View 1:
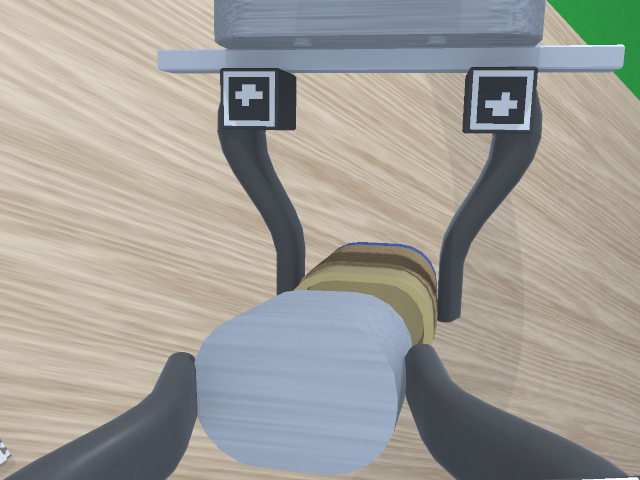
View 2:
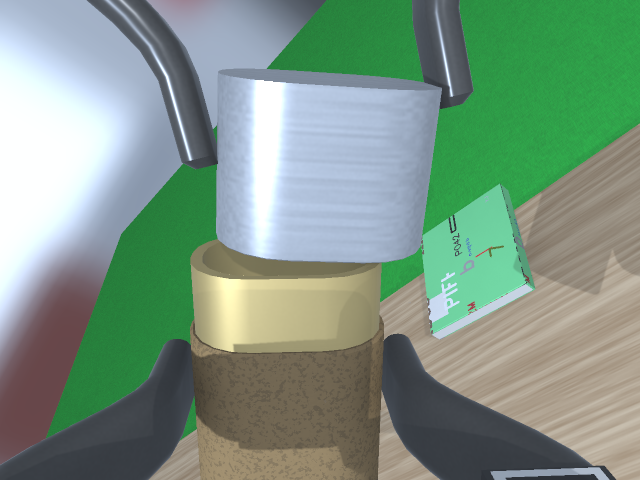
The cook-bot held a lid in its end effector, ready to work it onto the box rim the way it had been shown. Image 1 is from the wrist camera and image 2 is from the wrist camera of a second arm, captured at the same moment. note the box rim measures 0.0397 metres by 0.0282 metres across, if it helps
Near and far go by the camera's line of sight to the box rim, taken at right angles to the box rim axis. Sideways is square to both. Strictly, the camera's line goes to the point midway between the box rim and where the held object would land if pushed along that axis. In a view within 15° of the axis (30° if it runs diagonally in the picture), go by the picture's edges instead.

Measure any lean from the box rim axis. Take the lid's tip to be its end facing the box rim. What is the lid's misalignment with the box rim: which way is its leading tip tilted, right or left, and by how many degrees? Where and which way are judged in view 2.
Left, 4 degrees
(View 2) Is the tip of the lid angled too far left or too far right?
Too far left
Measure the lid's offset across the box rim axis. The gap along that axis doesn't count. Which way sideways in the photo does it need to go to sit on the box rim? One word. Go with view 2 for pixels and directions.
left
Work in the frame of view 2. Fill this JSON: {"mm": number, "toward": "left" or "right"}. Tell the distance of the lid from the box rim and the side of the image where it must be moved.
{"mm": 7, "toward": "left"}
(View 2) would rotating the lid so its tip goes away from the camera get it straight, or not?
no
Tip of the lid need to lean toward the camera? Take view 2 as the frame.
Yes
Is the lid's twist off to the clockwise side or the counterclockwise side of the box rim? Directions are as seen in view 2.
counterclockwise
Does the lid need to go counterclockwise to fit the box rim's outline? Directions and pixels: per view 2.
No
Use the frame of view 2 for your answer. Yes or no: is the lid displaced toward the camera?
No
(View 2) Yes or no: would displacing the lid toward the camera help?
Yes
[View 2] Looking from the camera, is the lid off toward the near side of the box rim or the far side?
Far side
